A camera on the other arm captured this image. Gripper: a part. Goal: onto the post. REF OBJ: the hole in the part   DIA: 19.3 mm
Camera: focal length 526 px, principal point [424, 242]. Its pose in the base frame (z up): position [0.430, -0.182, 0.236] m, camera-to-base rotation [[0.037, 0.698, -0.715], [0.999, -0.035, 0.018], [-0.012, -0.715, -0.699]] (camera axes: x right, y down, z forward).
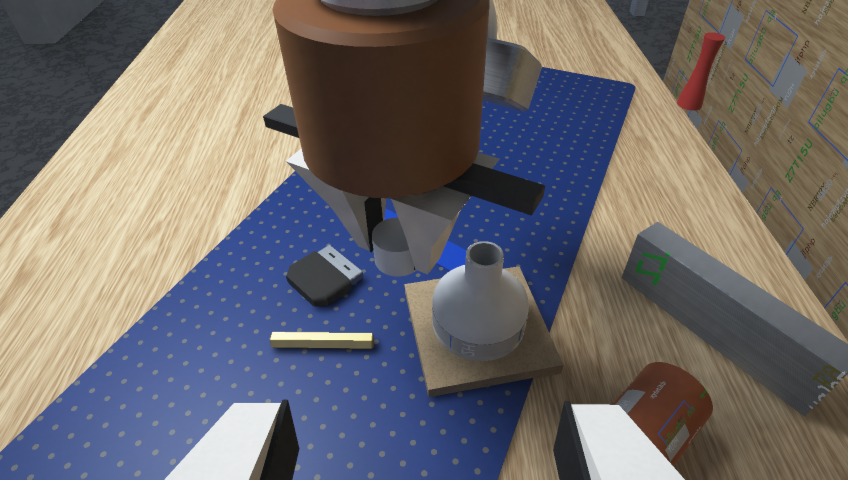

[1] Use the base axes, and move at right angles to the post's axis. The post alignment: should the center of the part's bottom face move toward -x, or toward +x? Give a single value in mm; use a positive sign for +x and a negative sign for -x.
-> -4

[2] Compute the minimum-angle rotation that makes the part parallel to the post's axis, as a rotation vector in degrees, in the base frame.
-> [0, 0, 0]

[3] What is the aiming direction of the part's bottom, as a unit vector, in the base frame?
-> [0.00, 0.00, -1.00]

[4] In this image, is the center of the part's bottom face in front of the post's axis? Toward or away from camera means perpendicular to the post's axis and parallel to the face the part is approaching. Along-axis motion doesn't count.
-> Yes

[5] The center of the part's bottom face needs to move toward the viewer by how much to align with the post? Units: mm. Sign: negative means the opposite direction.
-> -7

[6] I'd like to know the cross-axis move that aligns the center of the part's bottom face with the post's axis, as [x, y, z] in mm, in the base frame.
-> [-3.6, 40.2, 0.0]

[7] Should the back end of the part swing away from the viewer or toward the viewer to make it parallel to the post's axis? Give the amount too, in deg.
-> 0 degrees

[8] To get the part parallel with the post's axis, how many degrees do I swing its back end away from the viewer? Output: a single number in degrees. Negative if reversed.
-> 0

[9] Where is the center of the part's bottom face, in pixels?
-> [399, 258]

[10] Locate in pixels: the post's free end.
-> [485, 254]

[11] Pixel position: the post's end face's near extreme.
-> [485, 267]

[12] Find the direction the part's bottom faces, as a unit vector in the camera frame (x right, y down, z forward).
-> [0.01, 0.72, 0.70]

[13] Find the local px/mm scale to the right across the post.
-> 2.1

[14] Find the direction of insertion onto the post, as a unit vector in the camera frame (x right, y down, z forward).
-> [0.01, 0.72, 0.70]

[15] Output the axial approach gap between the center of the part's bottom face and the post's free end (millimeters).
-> 3 mm

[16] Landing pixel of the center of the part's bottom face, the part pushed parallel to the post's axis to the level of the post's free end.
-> [399, 262]

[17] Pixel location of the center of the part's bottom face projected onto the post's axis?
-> [485, 250]

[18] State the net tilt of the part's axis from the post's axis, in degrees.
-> 0 degrees
